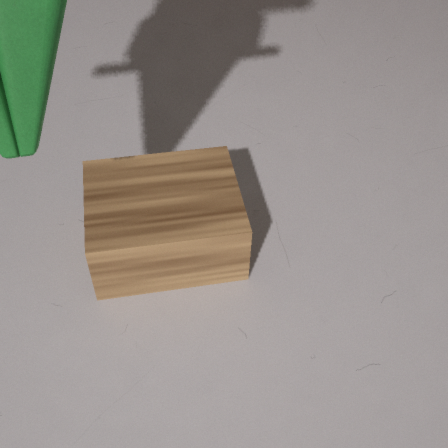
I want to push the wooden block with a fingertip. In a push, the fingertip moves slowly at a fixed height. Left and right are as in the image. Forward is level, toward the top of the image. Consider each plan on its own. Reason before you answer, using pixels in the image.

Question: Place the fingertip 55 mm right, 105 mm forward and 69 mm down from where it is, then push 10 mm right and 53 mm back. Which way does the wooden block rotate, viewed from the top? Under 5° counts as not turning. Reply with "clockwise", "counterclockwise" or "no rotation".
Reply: Center of mass: [164, 219]
Path: [200, 127] to [218, 196]
Looking along the push, its line passes 27 mm left of the center of mass.
Pushing on the left turns it clockwise.
Answer: clockwise

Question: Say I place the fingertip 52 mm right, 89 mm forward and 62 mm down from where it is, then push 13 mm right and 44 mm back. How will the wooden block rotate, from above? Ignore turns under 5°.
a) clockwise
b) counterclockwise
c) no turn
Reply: Center of mass: [164, 219]
Path: [193, 135] to [218, 195]
Looking along the push, its line passes 26 mm left of the center of mass.
Pushing on the left turns it clockwise.
Answer: a

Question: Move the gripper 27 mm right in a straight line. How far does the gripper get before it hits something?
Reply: Path of the gripper's tip: [21, 153] to [104, 155]
Height above the table: 84 mm to 84 mm
Nothing is in the way.
Answer: All the way

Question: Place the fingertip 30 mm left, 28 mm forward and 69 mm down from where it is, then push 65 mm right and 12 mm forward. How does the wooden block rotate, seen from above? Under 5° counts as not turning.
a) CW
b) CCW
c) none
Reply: Center of mass: [164, 219]
Path: [8, 229] to [153, 211]
Looking along the push, its line passes 7 mm left of the center of mass.
Pushing on the left turns it clockwise.
Answer: a

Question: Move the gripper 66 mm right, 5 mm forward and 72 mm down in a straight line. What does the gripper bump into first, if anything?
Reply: Path of the gripper's tip: [21, 153] to [219, 277]
Height above the table: 84 mm to 12 mm
After 66 mm, a finger hits the wooden block at [158, 241].
Answer: The wooden block
